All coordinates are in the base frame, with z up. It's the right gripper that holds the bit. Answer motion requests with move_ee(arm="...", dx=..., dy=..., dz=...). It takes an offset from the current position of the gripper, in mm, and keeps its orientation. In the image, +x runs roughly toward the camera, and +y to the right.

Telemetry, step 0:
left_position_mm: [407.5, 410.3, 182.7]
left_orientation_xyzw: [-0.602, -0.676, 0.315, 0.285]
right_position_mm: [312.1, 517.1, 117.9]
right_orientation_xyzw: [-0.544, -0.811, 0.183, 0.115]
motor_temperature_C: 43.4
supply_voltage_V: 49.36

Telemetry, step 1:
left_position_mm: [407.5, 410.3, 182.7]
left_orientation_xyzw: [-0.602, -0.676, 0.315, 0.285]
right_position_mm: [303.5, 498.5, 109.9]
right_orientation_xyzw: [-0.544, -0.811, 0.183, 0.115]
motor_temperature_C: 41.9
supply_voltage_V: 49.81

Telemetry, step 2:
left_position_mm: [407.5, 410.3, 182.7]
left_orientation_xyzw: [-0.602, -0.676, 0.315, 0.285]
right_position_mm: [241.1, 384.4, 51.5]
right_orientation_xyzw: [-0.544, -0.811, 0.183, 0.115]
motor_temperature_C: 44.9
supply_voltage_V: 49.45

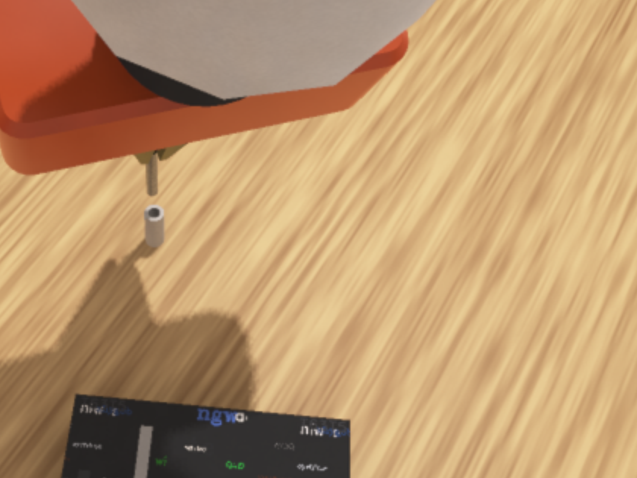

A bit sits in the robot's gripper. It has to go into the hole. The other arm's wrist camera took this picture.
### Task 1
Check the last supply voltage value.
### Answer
49.45 V
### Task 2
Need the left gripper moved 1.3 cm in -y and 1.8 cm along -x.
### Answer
move_ee(arm="left", dx=-18.0, dy=-13.0, dz=0.0)
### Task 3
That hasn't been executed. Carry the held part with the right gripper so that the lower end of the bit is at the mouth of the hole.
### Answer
move_ee(arm="right", dx=1.9, dy=0.8, dz=-10.1)
